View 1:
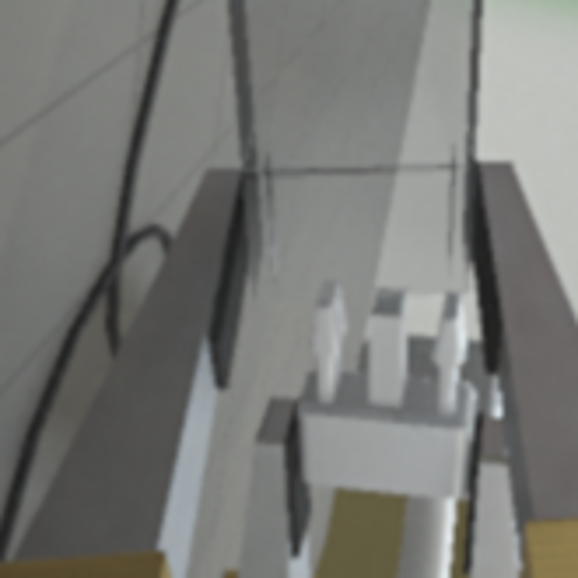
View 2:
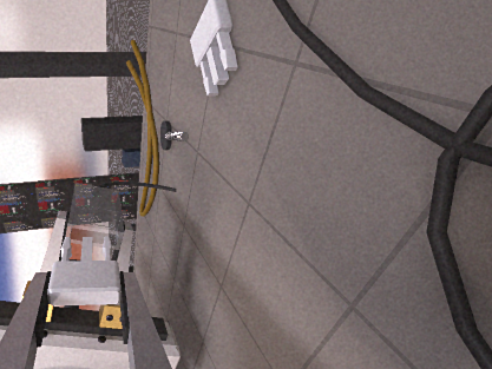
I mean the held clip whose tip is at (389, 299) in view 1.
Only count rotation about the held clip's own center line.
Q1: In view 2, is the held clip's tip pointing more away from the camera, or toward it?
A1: away
